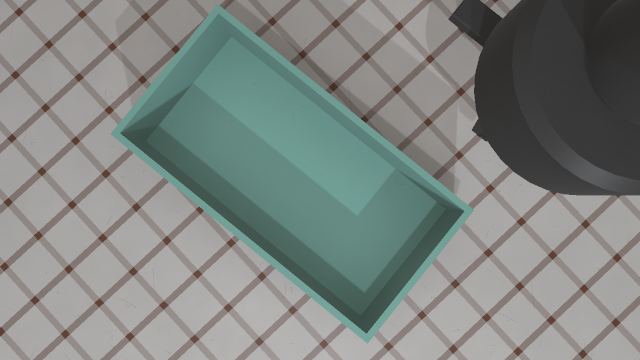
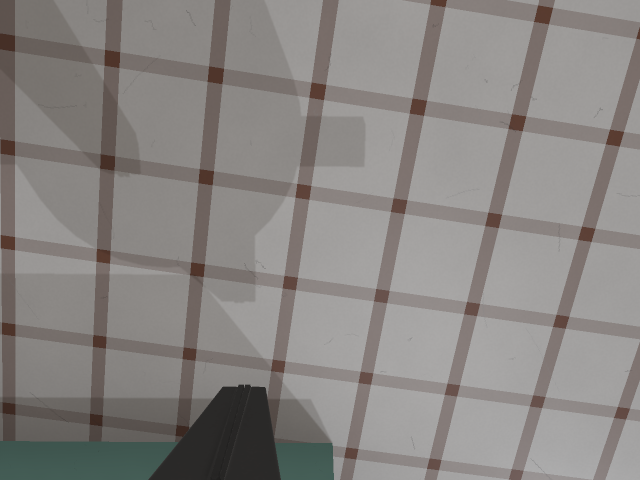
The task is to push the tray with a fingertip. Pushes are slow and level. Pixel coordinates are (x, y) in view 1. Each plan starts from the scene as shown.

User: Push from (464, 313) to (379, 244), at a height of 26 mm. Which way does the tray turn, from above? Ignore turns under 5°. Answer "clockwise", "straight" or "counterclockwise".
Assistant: straight

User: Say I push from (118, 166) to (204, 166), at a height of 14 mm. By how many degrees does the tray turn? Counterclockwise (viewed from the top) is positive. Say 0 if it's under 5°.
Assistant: -10

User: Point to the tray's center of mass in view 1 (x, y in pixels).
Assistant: (294, 174)

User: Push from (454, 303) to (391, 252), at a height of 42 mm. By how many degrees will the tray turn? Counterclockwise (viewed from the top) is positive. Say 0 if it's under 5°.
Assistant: 0

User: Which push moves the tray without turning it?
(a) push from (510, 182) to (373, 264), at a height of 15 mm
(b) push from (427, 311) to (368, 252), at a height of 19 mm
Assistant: (b)

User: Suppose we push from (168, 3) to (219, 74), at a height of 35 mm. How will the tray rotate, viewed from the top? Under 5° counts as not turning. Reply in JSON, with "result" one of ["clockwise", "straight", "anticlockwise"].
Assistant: {"result": "straight"}
